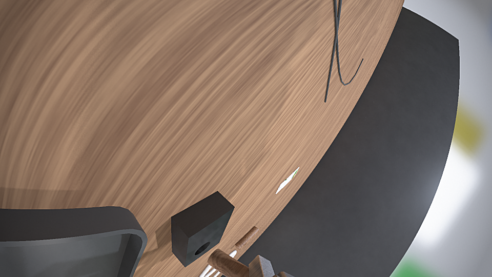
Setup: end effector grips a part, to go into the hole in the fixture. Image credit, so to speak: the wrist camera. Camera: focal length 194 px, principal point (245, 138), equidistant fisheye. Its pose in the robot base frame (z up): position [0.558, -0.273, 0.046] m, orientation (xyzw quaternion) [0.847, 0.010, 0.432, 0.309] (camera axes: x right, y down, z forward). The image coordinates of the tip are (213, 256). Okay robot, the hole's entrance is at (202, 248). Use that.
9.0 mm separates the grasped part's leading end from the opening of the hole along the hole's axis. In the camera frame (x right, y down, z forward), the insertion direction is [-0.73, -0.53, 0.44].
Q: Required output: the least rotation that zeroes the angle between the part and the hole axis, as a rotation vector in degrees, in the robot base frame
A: [13, -5, 0]
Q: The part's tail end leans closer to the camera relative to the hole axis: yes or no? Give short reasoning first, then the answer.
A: If it were straight, the part would be seen about 81° from end-on
It's seen about 70° from end-on
Its tail end leans 81 - 70 = 11° closer to the camera, so its tip points farther from the camera
Final answer: Yes
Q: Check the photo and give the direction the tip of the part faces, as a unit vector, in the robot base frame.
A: [-0.09, -0.23, -0.97]
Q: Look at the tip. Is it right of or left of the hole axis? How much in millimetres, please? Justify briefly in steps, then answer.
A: Tip at (213, 256), hole at (202, 248)
Gap along the axis ≈ 9.0 mm
Pushed straight in, it lands at (204, 246)
Its miss has a component of 2.5 px right
Scale that way ≈ 1.46 px/mm
Offset = 2.5 / 1.46 = 1.7 mm
Final answer: 1.7 mm right
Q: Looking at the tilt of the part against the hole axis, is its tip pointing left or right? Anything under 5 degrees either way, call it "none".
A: Left
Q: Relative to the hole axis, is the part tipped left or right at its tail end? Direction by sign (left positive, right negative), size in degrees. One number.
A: -10
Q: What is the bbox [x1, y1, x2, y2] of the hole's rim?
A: [194, 241, 210, 255]
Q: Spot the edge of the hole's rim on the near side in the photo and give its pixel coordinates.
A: (200, 246)
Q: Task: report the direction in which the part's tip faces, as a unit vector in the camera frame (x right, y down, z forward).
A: [-0.83, -0.30, 0.47]
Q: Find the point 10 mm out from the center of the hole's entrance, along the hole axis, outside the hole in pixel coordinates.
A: (213, 259)
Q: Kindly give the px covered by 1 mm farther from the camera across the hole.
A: 0.3
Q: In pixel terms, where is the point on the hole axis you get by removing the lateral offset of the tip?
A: (212, 258)
